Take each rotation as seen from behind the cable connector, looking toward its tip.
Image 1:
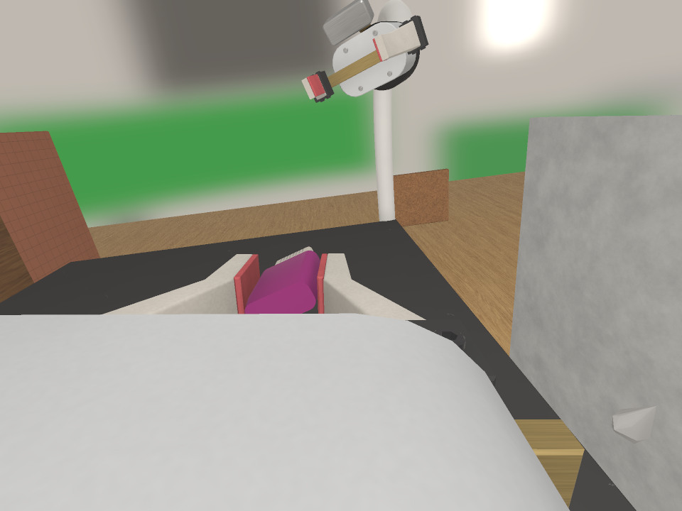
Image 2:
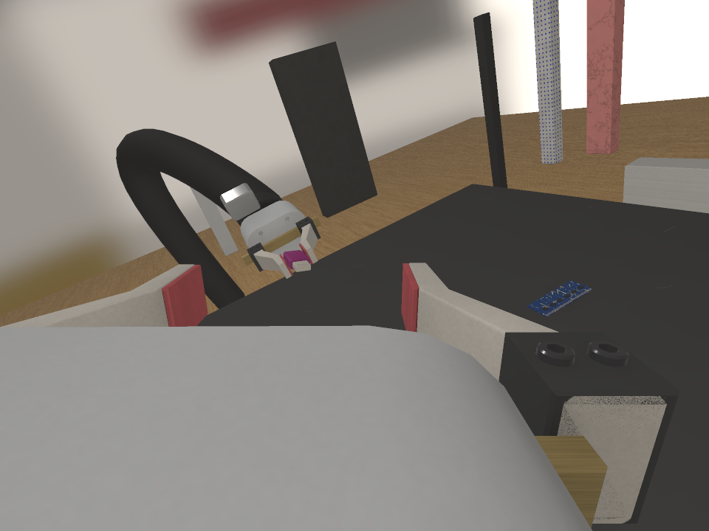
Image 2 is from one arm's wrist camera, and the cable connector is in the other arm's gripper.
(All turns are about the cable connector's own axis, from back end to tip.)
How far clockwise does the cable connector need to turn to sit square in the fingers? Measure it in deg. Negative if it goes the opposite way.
25
